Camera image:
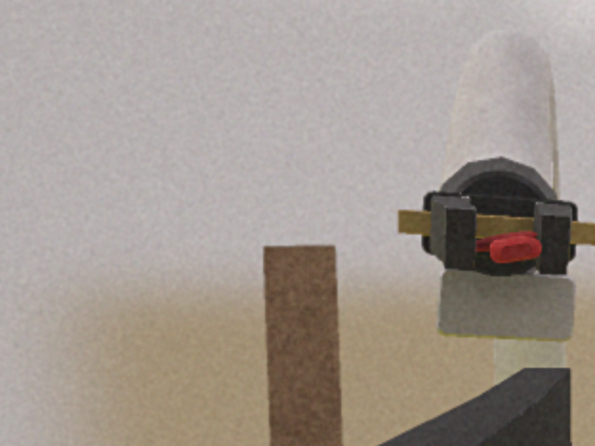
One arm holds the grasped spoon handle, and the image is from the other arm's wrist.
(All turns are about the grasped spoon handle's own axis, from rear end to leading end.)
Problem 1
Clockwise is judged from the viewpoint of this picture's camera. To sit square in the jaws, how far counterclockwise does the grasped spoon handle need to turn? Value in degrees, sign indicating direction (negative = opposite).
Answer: -13
